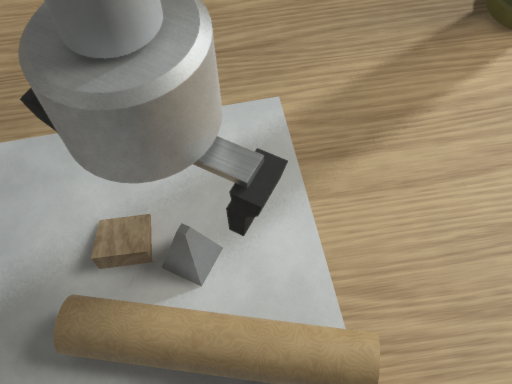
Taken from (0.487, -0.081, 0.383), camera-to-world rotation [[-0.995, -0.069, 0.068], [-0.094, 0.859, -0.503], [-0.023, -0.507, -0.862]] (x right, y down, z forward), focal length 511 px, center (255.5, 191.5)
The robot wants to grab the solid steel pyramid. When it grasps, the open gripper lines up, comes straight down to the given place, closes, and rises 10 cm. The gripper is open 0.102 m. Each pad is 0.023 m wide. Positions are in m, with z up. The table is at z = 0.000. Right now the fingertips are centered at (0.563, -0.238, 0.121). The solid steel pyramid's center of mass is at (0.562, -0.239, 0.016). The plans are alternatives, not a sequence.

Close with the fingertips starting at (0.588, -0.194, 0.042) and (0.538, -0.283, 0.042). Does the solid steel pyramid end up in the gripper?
Yes.

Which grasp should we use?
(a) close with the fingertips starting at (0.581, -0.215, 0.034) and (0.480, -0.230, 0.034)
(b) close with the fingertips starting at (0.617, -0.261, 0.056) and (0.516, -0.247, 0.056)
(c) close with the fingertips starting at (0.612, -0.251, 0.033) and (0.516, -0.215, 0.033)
(c)

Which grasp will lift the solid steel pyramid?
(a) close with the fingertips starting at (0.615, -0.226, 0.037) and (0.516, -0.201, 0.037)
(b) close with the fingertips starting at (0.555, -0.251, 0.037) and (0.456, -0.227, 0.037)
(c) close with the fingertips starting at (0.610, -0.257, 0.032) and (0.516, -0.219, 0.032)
(c)
